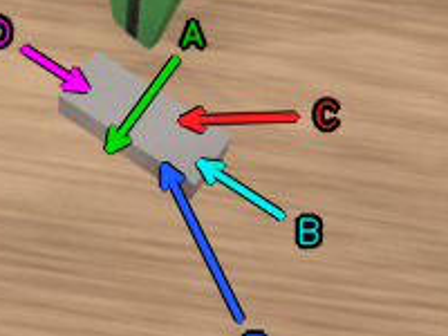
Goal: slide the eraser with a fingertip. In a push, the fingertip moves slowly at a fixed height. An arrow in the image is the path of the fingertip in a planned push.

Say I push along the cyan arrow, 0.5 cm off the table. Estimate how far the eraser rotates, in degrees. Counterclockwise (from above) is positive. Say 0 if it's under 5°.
0
